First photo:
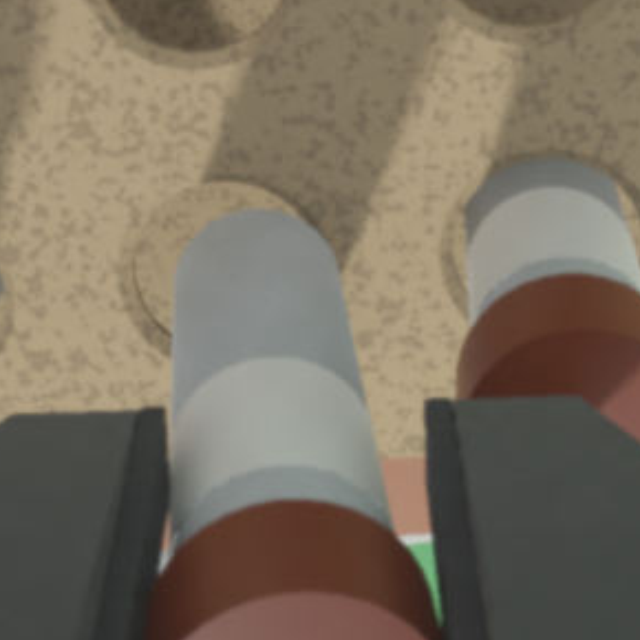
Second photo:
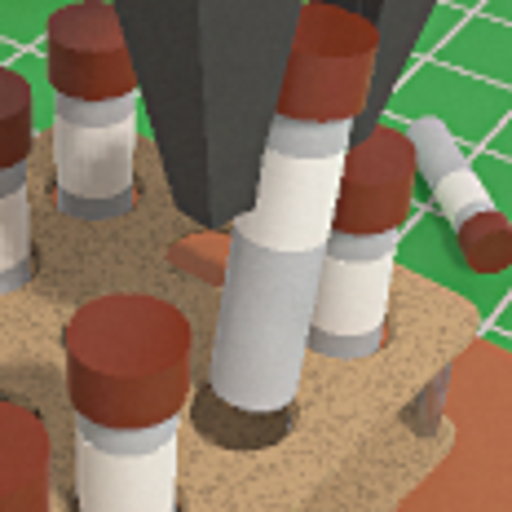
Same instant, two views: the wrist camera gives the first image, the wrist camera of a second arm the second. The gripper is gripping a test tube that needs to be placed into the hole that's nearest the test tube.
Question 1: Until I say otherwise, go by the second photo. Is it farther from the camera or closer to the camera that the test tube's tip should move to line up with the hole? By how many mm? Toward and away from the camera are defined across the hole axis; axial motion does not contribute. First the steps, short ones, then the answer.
The second photo: tip at (252, 386), hole at (240, 409)
The first photo: tip at (256, 282), hole at (225, 275)
Let g be the gap along the axis, d the offset away from the second photo's camera, and s the offset to the right in the second photo
s ≈ 1.4 mm
In the second photo it looks 3.4 mm out along the axis: 0.71 g + 0.7 d = 3.4
In the first photo it looks -0.1 mm out along the axis: 0.39 g - 0.75 d + 0.54 s = -0.1
Solving: g = 2.4 mm, d = 2.4 mm
=> 2.4 mm closer
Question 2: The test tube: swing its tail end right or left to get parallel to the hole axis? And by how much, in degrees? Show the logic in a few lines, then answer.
Tip at (252, 386)
50 mm back along its center line: (305, 93)
If it were straight, that would be at (276, 109)
The difference has a component of 28.8 px right
At about 7.67 px/mm, that's 28.8 / 7.67 = 3.8 mm
Its tail end leans asin(3.8 / 50) = 4° that way, so its tip points left
=> 4 degrees left
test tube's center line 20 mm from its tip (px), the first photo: (267, 390)
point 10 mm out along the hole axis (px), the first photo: (211, 324)
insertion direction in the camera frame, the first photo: [0.04, -0.27, 0.96]
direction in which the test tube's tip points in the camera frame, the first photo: [-0.09, -0.26, 0.96]
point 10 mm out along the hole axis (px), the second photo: (244, 360)
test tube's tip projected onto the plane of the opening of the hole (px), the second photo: (251, 398)
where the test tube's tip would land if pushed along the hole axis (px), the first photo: (259, 271)
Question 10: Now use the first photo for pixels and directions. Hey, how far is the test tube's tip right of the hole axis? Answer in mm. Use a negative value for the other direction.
2.6
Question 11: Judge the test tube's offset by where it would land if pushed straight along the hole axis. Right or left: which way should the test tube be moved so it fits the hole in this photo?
left
